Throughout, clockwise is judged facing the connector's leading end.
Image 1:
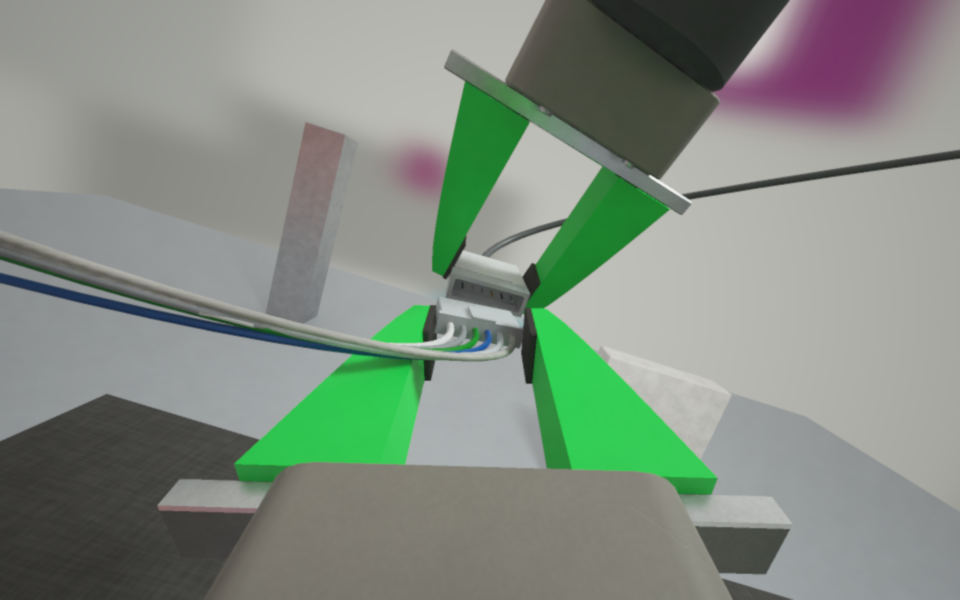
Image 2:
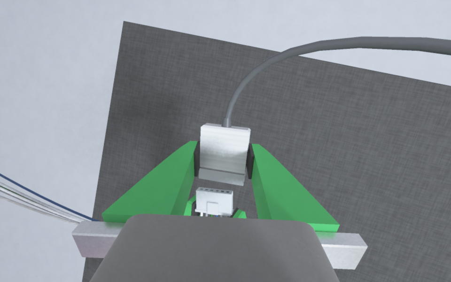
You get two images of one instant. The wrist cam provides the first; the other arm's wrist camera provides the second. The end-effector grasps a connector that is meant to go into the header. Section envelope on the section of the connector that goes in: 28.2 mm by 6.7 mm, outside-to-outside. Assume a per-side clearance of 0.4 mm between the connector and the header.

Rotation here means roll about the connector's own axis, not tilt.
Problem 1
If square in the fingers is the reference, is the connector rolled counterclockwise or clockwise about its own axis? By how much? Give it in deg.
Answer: 14° counterclockwise

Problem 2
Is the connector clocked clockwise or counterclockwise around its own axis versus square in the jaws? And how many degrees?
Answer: 14° counterclockwise
